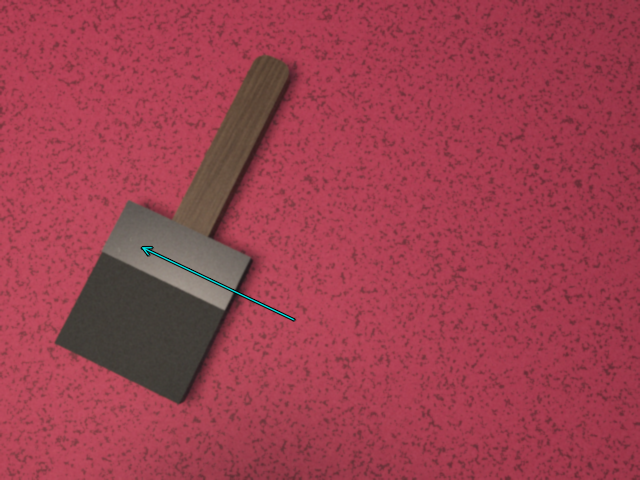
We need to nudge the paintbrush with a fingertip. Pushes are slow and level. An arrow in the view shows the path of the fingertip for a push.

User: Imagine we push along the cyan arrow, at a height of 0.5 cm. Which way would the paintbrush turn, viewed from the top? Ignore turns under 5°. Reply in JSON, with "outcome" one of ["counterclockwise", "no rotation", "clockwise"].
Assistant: {"outcome": "clockwise"}
